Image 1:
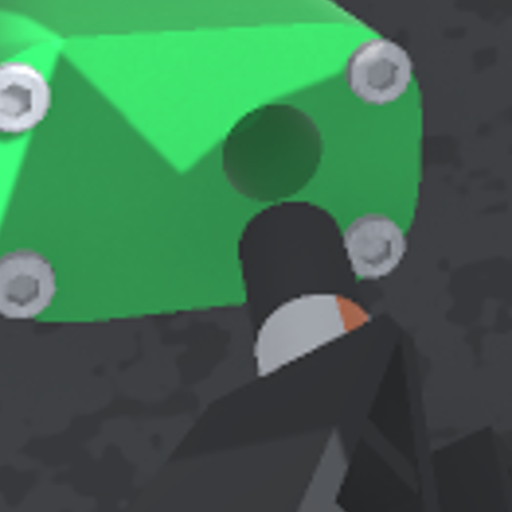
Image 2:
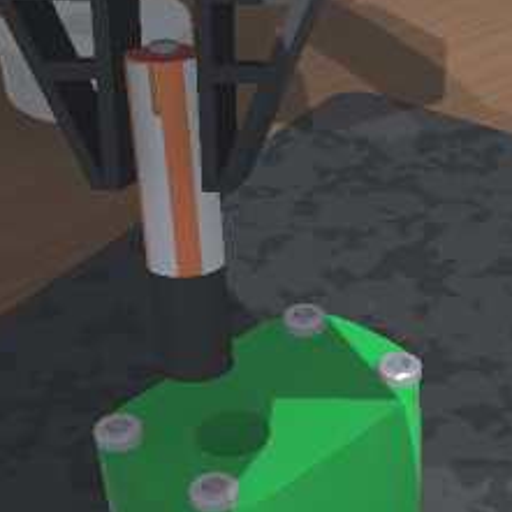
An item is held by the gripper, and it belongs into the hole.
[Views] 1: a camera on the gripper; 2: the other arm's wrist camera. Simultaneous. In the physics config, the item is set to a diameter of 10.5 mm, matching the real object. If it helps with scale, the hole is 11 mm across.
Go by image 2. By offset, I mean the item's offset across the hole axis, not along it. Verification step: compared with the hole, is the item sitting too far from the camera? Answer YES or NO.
YES

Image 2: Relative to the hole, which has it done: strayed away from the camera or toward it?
away

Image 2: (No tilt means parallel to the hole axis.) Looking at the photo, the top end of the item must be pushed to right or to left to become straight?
left

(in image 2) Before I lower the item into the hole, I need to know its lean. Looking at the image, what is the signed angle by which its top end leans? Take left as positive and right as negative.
-2°

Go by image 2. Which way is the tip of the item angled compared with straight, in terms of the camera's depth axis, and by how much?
Toward the camera, 11°

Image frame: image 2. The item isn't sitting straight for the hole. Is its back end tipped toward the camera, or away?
Away
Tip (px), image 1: [290, 244]
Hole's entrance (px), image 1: [272, 153]
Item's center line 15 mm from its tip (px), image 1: [314, 339]
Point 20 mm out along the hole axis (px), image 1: [334, 231]
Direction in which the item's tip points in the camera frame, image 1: [-0.10, -0.36, 0.93]
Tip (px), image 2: [196, 368]
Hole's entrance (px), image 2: [232, 433]
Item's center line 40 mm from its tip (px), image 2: [168, 83]
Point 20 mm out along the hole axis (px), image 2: [218, 316]
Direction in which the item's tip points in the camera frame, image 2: [0.00, 0.86, 0.51]
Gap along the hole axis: 0.0080 m
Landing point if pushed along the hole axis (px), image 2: [202, 413]
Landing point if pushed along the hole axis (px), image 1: [268, 212]
